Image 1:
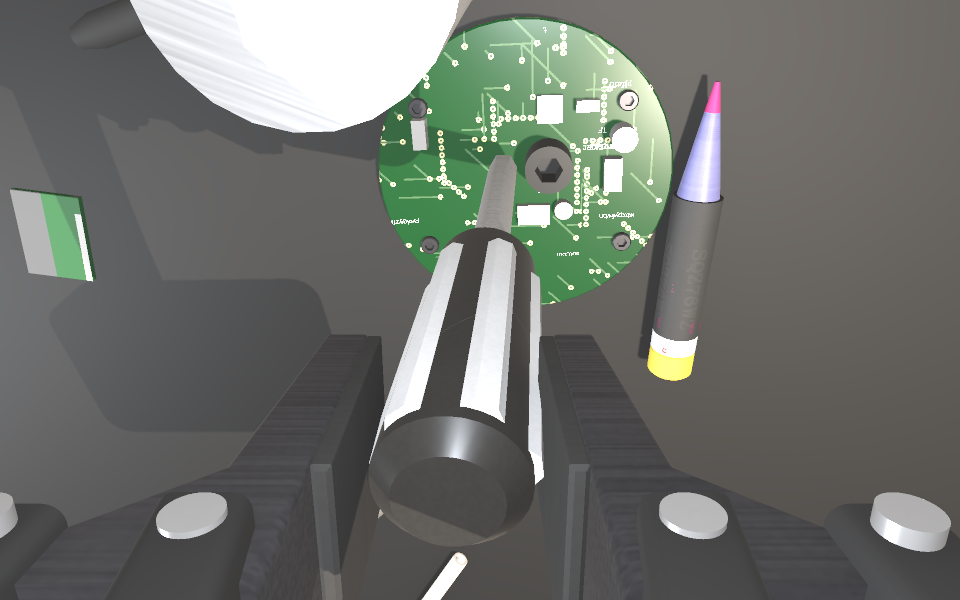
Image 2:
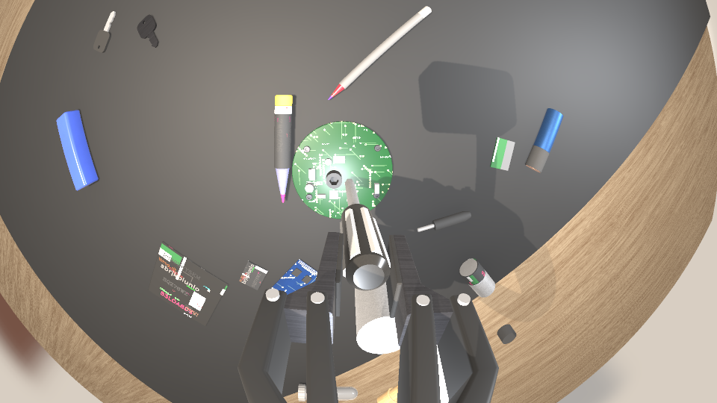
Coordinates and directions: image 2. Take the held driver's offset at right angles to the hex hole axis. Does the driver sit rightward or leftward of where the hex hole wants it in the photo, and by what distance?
Rightward, 13.2 mm

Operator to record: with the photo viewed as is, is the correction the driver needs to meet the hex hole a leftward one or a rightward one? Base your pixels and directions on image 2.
Leftward

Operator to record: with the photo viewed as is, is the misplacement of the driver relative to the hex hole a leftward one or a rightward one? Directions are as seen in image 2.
Rightward

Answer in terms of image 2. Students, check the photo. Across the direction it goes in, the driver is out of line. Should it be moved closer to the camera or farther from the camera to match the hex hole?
Closer
